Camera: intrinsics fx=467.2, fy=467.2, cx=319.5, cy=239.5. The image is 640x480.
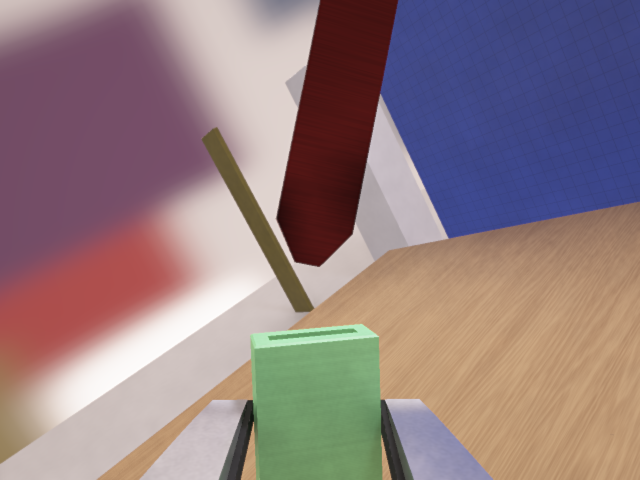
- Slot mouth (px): (313,334)
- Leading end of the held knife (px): (306,264)
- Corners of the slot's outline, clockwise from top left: (267,336), (353,328), (358,332), (269,340)
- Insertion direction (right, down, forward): [0.03, 1.00, 0.06]
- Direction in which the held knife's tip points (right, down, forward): [-0.19, 0.98, -0.04]
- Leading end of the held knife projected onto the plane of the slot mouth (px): (309,328)
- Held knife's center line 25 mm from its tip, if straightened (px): (302,142)
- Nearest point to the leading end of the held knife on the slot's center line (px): (310,267)
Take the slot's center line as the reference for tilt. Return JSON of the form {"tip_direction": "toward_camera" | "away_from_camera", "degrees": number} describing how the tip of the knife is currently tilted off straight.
{"tip_direction": "toward_camera", "degrees": 5}
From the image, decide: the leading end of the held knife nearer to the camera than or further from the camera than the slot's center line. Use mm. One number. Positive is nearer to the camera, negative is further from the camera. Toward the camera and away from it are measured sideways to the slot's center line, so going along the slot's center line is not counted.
-4.4
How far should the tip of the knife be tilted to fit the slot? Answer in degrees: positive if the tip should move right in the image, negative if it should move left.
+13°
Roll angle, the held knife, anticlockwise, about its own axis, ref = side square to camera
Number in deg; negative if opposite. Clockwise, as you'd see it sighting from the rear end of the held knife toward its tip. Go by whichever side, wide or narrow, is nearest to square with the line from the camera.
9
